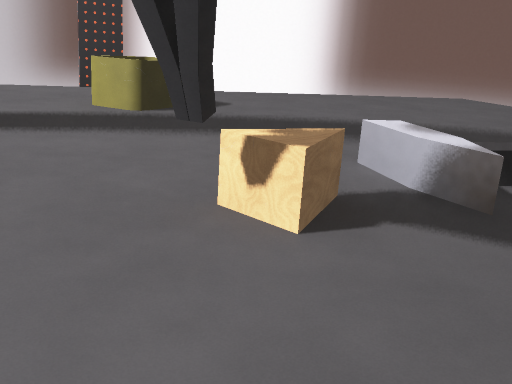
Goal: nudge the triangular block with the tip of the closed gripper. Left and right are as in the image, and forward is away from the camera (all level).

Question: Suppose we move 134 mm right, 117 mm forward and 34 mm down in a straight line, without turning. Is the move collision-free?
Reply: No
